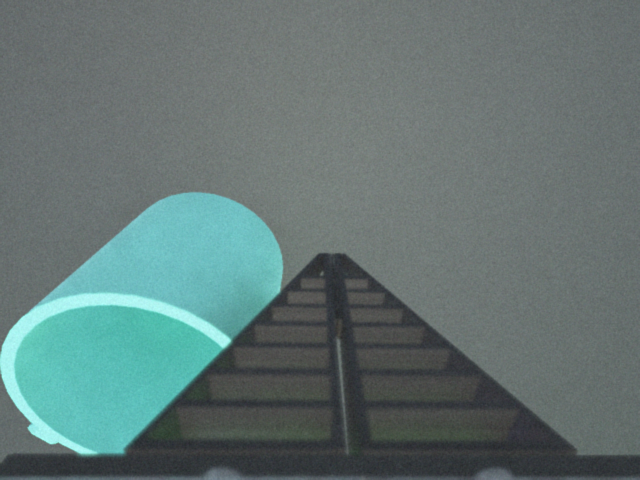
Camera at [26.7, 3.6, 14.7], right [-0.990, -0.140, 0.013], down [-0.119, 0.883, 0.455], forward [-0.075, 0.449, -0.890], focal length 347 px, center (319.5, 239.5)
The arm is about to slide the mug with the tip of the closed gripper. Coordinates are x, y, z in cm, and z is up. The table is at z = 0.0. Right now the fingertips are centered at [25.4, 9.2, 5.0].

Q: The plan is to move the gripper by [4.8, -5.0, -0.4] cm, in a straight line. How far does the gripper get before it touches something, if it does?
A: All the way

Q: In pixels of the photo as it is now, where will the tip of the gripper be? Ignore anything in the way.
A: [174, 67]

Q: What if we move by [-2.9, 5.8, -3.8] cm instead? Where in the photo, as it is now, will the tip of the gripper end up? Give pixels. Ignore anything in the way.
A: [367, 328]

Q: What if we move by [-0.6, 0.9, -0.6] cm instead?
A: [344, 276]

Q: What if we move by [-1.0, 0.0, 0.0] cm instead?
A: [360, 265]
